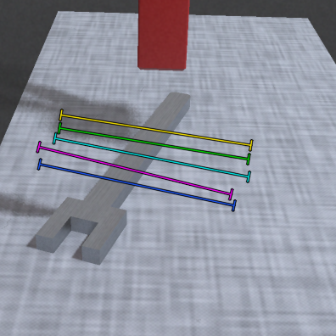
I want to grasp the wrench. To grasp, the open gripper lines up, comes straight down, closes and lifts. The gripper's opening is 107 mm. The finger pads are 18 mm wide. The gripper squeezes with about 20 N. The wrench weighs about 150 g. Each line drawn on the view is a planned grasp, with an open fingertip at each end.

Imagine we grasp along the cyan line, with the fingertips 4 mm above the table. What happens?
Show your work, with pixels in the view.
Open fingertips: [54, 138] and [248, 176]
Way in: clear.
The fingers overlap it by 4 mm from their tips.
Width at the pads: 13 mm
Once gripped, the pads press on it head-on.
Weight: about 150 g
Center of mass: [130, 166], 12 mm horizontally from the middle of where it's gripped
The pads can hold that.
Answer: It's held firmly, and lifts cleanly.
